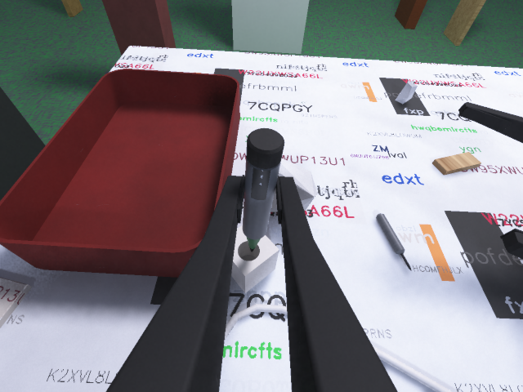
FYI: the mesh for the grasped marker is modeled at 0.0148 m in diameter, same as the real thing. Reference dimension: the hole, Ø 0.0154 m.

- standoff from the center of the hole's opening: 0 mm
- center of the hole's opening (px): (248, 250)
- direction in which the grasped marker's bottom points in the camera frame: [-0.08, 0.59, 0.80]
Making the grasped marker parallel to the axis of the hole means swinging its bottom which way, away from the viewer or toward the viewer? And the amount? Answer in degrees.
2° toward
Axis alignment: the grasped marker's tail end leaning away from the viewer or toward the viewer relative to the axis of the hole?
toward
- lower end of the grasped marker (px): (251, 250)
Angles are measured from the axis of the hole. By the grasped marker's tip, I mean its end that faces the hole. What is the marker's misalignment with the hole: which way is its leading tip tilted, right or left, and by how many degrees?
Left, 2 degrees
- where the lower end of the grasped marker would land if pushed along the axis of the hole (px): (251, 251)
